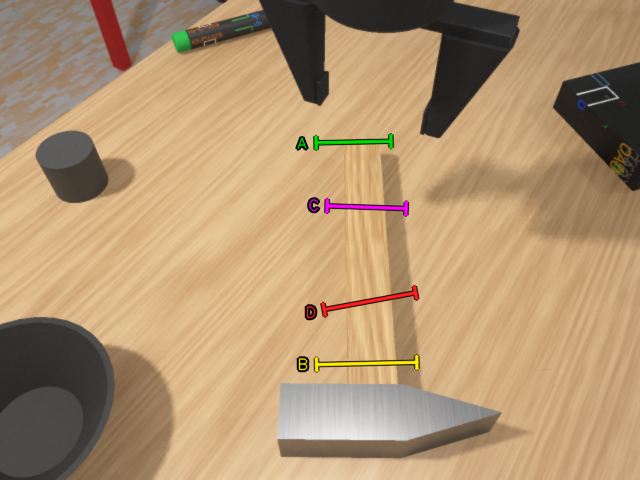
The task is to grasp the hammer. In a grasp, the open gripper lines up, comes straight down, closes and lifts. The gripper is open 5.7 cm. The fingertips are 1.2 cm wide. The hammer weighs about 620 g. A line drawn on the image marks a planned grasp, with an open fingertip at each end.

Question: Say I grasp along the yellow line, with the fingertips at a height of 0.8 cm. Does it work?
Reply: Yes.
